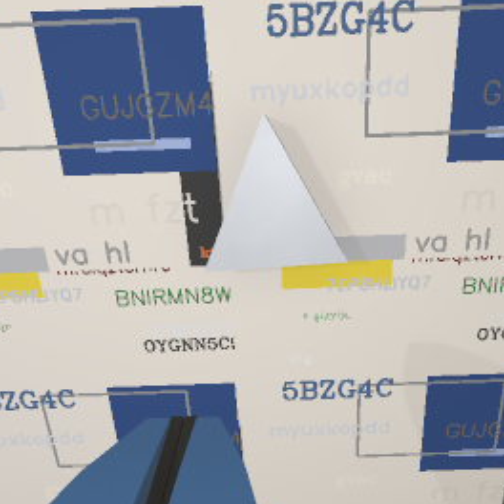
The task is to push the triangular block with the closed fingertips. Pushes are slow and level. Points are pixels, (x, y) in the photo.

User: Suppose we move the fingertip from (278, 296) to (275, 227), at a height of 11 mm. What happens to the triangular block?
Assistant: It slides along with almost no turn.
